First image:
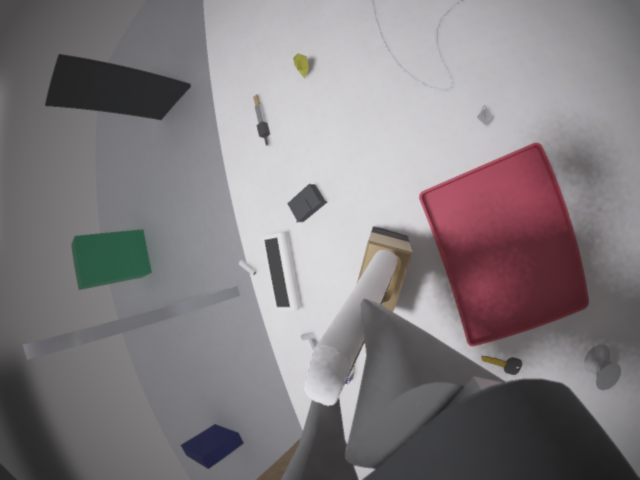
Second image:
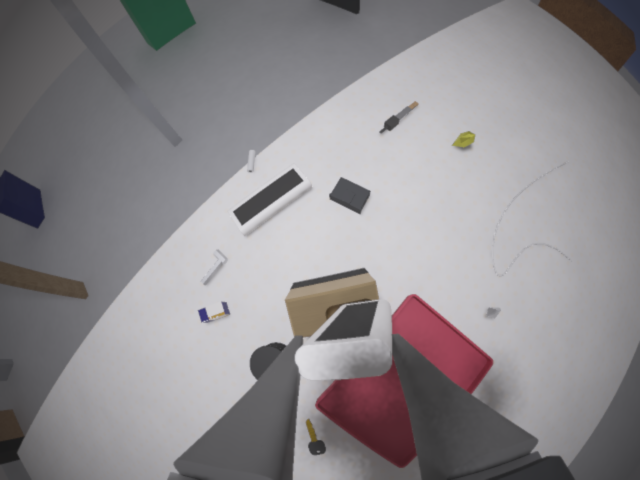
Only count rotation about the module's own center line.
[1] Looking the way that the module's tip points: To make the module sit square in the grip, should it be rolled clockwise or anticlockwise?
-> Clockwise
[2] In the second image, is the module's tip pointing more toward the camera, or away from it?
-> Away
